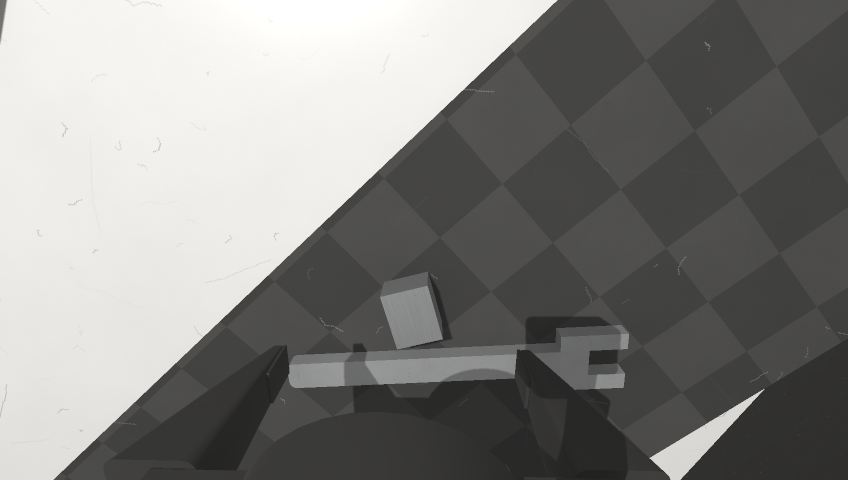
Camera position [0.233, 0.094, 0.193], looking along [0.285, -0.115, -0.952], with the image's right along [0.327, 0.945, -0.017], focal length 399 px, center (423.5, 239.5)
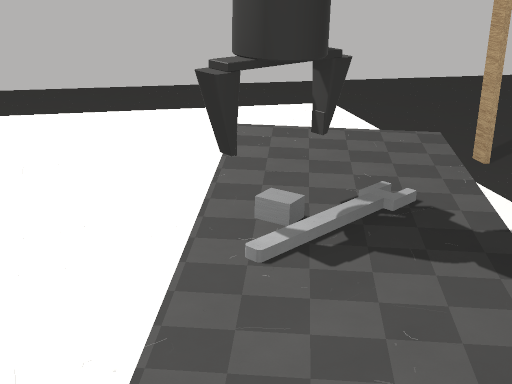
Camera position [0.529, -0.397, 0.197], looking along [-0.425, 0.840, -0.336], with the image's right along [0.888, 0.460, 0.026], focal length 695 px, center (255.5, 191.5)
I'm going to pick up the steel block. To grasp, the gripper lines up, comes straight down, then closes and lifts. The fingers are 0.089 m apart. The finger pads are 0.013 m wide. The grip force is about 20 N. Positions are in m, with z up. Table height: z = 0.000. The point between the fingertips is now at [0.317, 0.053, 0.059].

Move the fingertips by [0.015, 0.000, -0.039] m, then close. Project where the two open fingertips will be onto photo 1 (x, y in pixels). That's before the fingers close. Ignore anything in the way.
[327, 337] and [507, 340]

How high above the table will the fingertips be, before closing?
0.020 m

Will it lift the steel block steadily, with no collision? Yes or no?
No

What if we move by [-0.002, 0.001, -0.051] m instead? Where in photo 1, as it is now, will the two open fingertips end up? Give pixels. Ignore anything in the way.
[322, 295] and [496, 298]

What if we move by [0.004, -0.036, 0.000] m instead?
[212, 391] and [431, 395]
